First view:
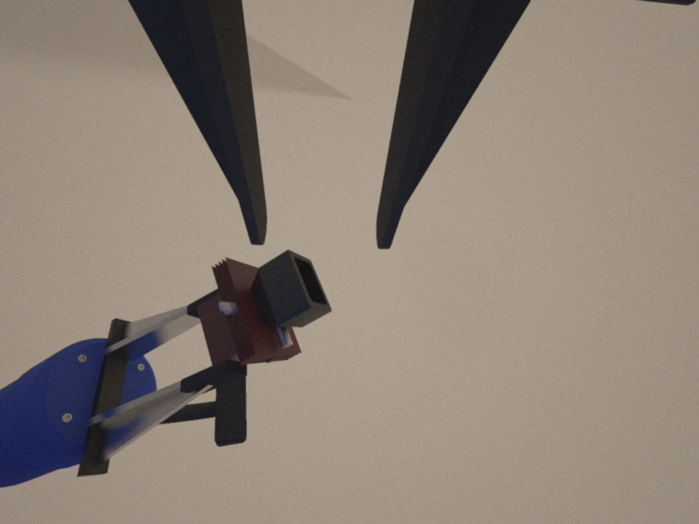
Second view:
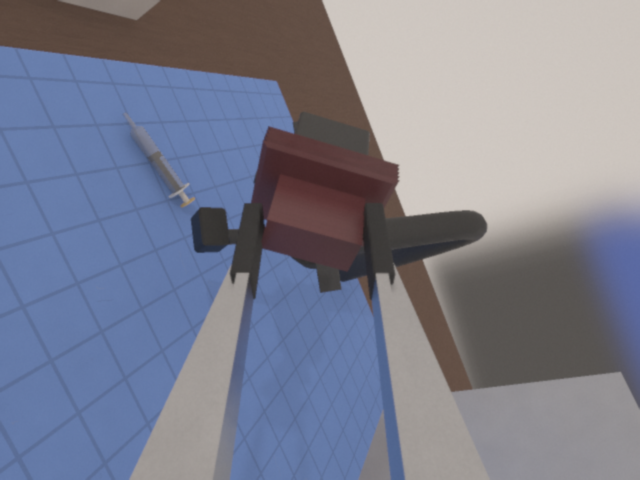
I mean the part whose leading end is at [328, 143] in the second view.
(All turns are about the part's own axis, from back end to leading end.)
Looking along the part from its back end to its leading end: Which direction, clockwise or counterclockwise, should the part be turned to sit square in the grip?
counterclockwise

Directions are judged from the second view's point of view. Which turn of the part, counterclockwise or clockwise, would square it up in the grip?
counterclockwise
